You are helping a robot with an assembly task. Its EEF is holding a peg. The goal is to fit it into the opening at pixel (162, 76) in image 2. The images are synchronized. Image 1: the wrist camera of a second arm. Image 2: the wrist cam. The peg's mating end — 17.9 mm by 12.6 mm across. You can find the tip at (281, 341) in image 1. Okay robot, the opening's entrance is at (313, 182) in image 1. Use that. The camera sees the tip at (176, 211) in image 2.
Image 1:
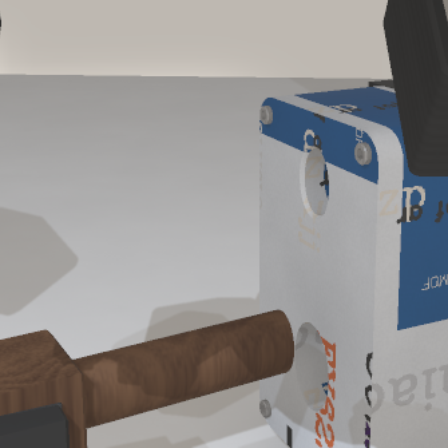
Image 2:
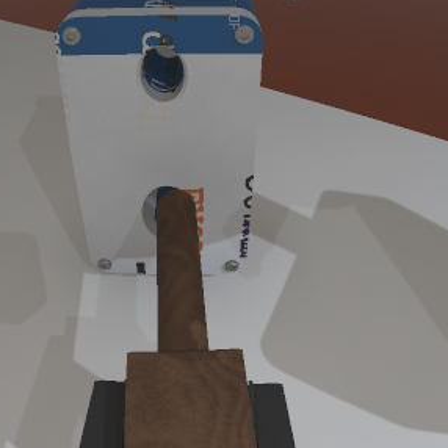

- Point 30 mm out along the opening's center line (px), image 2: (154, 129)
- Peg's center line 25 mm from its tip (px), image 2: (179, 268)
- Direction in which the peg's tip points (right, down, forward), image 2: [-0.06, -0.52, 0.85]
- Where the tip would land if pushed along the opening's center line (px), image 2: (177, 188)
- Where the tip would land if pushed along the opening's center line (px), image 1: (318, 333)
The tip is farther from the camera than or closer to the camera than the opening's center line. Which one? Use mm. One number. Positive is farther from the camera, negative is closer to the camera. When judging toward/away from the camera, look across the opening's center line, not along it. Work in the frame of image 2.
41.6
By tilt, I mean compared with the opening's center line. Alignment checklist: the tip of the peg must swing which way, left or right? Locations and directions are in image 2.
right
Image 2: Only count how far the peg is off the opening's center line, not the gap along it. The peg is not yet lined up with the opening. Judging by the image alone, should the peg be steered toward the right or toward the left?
Toward the left
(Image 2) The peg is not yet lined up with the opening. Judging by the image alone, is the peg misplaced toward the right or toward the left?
Toward the right
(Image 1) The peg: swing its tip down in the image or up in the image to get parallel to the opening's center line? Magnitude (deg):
2° down
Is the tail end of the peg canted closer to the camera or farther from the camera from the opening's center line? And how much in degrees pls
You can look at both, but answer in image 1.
3° closer
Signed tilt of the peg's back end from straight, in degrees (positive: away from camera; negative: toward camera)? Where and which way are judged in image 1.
-3°
